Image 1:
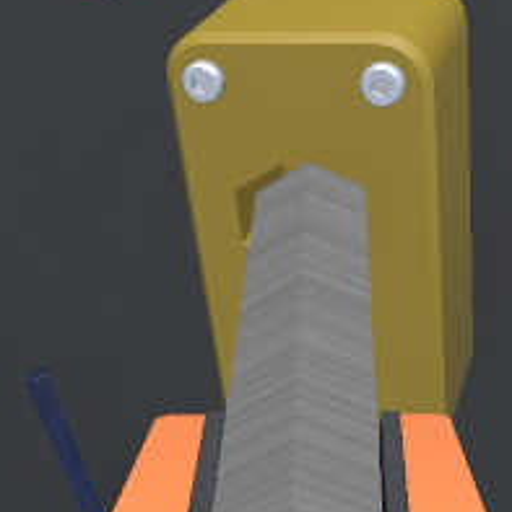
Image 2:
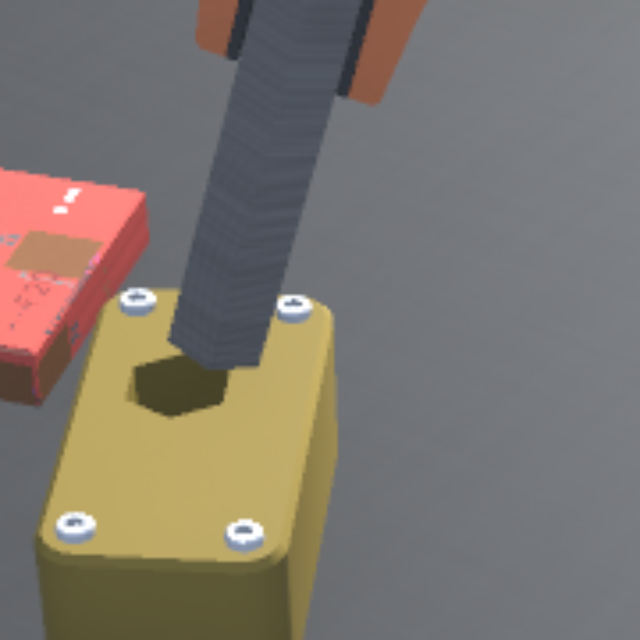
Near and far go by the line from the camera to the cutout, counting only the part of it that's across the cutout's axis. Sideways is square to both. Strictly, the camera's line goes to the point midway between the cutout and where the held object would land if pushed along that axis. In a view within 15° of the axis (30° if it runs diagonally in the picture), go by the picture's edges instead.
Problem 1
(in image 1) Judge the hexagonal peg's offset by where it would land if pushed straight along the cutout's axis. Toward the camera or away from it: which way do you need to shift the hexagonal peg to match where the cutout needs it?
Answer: Away
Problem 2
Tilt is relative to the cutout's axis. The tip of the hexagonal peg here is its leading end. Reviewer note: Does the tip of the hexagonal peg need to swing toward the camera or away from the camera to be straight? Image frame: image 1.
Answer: The tip needs to swing 9° toward the camera.
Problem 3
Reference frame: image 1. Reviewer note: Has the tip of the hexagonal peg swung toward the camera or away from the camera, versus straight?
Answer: The tip has swung 9° away from the camera.
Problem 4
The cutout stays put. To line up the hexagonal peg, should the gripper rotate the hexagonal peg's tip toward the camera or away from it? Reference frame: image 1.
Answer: Rotate the tip 9° toward the camera.
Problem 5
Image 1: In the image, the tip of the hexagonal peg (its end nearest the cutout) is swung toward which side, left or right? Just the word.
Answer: left
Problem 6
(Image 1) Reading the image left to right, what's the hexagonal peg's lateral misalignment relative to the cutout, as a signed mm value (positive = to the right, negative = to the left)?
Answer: +2.4 mm
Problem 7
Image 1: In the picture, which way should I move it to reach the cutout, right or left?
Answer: left
